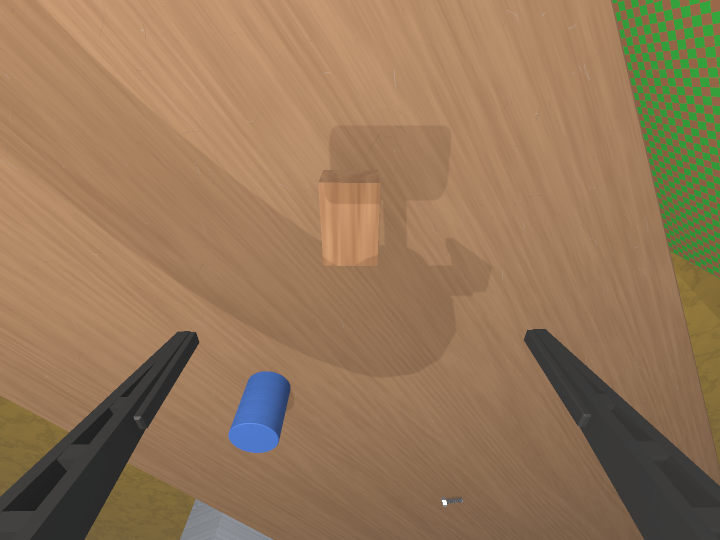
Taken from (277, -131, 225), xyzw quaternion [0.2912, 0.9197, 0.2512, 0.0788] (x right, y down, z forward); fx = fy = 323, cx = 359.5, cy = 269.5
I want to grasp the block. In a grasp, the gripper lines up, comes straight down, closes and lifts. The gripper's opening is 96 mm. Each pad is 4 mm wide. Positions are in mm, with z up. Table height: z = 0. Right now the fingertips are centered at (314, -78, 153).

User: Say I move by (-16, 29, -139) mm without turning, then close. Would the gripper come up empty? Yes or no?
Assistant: Yes

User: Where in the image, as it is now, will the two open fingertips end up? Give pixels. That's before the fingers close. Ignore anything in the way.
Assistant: (333, 214) and (473, 212)

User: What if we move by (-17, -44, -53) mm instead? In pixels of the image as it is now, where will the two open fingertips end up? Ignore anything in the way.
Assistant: (198, 142) and (462, 140)

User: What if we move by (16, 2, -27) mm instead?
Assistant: (203, 308) and (453, 306)

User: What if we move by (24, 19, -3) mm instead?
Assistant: (197, 393) and (473, 392)

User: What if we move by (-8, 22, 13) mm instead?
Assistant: (260, 405) and (602, 403)

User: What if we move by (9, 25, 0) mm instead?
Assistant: (239, 394) and (526, 392)

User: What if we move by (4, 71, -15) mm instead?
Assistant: (336, 420) and (560, 418)

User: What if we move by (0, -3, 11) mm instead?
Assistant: (173, 357) and (538, 355)

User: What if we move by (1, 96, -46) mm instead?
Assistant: (373, 389) and (551, 388)
